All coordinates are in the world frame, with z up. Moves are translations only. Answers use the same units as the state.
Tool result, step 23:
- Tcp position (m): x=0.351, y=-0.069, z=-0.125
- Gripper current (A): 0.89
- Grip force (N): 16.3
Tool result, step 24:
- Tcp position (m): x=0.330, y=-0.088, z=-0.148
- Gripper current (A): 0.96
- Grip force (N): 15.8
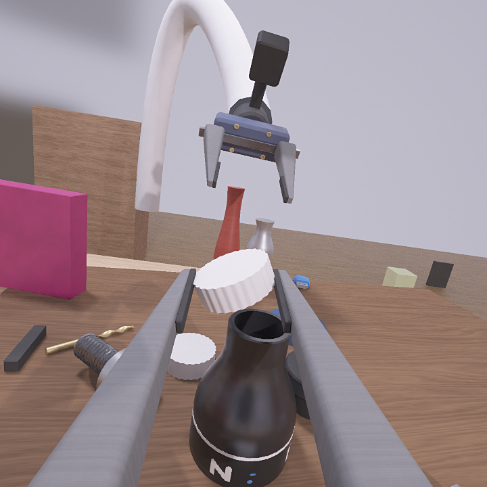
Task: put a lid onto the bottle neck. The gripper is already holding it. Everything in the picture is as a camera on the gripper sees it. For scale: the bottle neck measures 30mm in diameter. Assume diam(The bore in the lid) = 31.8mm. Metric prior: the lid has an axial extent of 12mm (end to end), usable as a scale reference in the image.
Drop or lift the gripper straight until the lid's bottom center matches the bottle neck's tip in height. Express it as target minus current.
x=0.000, y=0.000, z=-0.015
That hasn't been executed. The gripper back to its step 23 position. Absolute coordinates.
x=0.351, y=-0.069, z=-0.125
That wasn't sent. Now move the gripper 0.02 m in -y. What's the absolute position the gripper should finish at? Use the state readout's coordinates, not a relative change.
x=0.330, y=-0.108, z=-0.148
